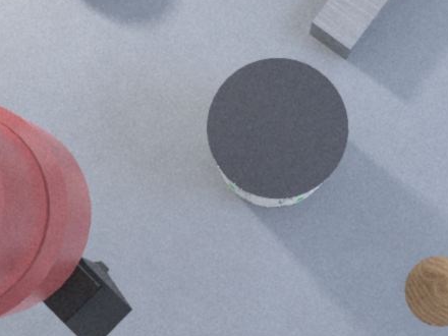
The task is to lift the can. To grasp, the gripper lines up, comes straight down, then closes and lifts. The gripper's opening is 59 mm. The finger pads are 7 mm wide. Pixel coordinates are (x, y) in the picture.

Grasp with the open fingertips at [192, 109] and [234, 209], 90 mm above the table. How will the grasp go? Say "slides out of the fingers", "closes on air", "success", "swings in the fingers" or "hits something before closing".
slides out of the fingers
